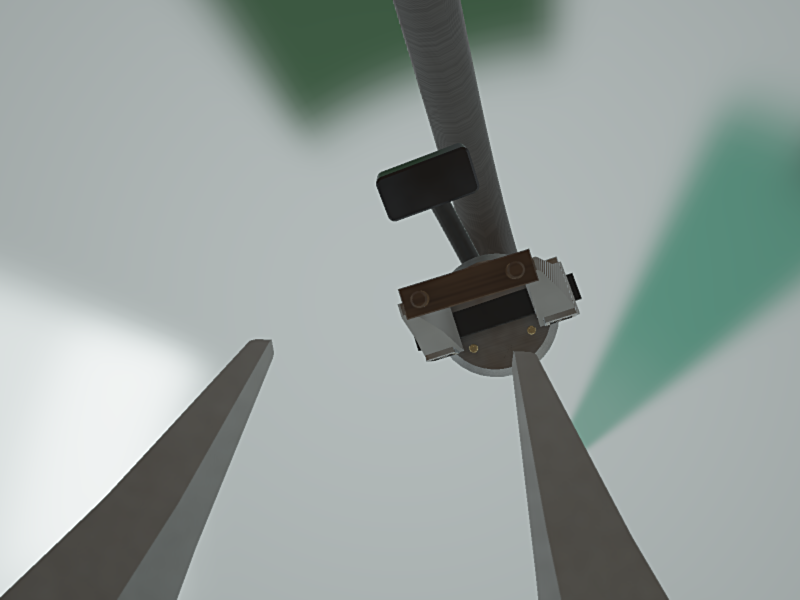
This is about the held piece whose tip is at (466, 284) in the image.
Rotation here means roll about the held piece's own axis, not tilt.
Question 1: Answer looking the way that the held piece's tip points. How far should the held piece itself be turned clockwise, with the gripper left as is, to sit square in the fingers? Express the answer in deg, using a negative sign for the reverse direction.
+2
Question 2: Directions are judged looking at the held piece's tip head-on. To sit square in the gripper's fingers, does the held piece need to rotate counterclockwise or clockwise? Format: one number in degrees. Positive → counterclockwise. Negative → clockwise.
+2
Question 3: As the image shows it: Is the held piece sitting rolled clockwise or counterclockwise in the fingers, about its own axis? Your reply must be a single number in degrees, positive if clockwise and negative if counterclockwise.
+2
